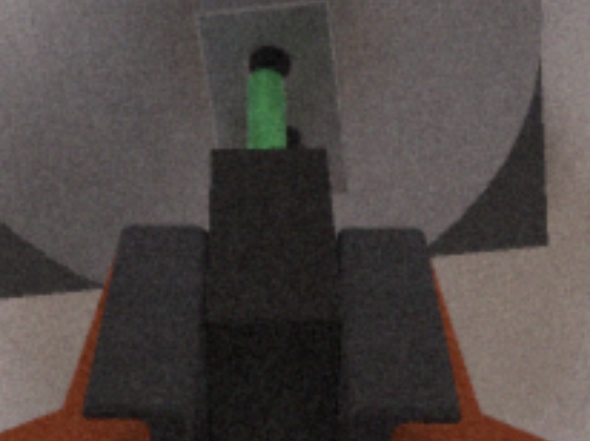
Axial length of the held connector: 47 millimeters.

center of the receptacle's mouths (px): [275, 107]
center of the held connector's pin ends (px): [265, 120]
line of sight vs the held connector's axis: 38°
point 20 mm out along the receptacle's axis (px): [274, 185]
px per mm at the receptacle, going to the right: 7.4
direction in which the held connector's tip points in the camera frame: [-0.01, -0.53, 0.85]
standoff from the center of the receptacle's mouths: 3.4 mm
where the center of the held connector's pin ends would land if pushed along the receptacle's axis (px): [265, 107]
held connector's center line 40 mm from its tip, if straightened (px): [261, 308]

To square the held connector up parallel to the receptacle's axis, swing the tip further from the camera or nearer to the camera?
further

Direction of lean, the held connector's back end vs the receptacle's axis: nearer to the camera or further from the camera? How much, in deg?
further, 9°

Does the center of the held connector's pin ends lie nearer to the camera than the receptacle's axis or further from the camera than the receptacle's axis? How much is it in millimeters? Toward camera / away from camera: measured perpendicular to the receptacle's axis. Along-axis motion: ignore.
further, 0.1 mm

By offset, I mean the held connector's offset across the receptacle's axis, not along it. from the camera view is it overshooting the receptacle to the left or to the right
to the left

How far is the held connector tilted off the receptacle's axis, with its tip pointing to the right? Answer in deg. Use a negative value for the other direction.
-2

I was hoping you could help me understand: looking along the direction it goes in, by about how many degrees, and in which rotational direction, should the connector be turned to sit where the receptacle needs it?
7° counterclockwise

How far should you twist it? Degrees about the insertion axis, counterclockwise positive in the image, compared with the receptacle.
+7

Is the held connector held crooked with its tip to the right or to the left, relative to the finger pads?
left

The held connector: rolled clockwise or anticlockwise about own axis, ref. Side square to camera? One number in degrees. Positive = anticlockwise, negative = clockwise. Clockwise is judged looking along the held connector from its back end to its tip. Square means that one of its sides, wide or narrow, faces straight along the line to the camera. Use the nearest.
-2
